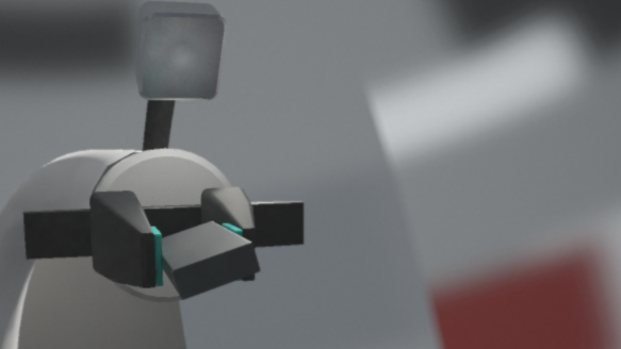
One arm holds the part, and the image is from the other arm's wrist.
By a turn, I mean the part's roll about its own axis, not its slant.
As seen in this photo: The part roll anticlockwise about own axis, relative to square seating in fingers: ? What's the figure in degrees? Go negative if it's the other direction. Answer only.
+16
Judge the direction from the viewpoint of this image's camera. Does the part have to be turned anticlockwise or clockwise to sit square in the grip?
Clockwise
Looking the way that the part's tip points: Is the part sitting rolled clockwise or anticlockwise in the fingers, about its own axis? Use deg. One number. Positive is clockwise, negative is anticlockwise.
+16
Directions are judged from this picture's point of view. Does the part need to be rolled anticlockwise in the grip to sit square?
No
